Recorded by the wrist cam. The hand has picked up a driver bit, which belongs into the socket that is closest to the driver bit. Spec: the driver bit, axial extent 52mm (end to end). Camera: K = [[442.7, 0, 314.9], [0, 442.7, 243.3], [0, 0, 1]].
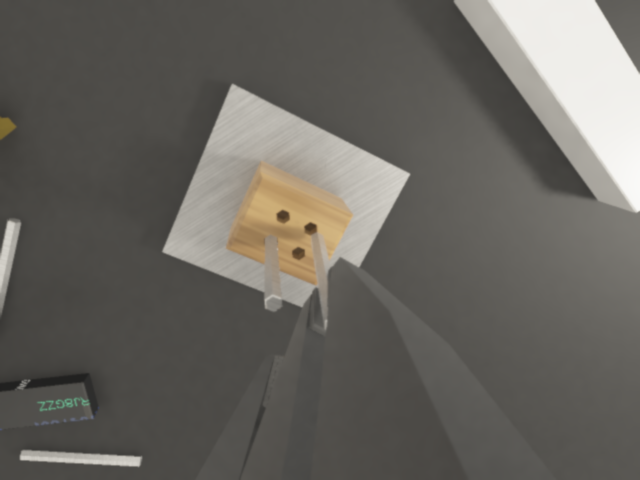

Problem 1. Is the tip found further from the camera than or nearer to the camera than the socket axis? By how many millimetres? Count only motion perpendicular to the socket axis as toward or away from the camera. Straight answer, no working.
further, 2.7 mm
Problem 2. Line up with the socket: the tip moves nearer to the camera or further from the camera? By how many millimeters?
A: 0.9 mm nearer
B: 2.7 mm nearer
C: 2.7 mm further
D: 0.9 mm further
B
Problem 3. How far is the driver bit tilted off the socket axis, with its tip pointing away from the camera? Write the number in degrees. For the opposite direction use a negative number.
-3
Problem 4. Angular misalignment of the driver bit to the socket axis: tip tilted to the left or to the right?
right
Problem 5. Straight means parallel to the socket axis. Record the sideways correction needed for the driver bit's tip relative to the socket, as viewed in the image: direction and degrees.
Left, 3°
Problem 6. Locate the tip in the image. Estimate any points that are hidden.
(316, 238)
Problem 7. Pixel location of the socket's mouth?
(310, 229)
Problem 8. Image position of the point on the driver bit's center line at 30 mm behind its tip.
(325, 279)
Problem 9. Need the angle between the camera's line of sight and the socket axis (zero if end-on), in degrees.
18°
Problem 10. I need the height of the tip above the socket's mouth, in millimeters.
3.3 mm
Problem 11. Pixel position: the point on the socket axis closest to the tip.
(311, 231)
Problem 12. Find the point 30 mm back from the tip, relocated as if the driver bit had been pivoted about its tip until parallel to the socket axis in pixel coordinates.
(329, 272)
